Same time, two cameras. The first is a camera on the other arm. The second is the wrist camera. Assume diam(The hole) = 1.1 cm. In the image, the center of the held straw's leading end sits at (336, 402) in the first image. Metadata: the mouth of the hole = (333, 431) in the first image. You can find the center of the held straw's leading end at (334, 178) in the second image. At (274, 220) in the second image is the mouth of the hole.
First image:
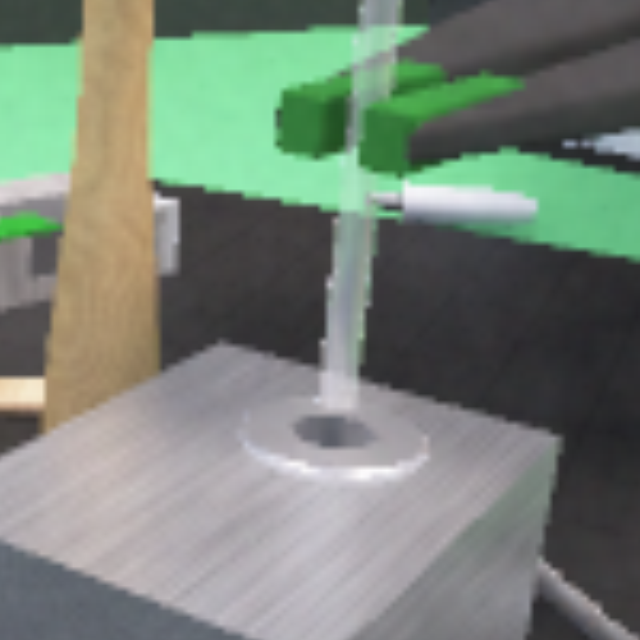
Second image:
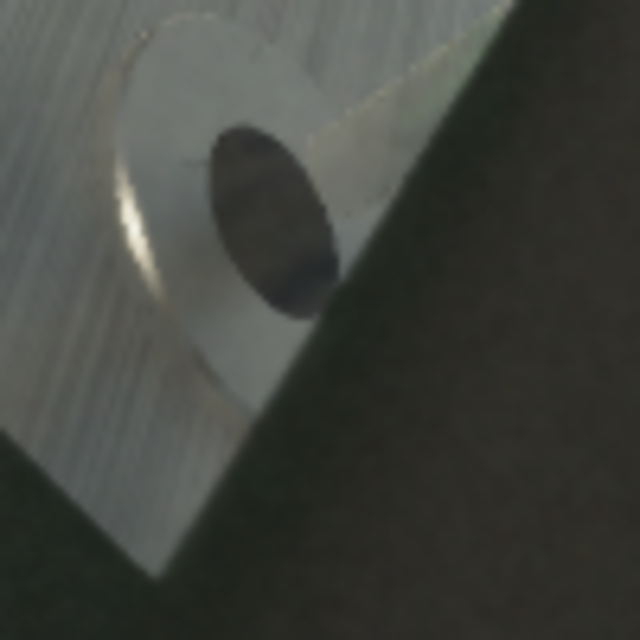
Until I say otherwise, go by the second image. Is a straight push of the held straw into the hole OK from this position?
Yes. It's lined up and straight, so guide it straight in.
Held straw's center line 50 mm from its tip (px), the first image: (379, 19)
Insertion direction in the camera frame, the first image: [-0.05, 0.92, 0.38]
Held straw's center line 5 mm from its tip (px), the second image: (405, 128)
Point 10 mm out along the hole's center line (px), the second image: (416, 120)
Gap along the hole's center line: 4.2 mm
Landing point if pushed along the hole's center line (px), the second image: (274, 220)
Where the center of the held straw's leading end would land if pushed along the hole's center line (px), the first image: (333, 431)
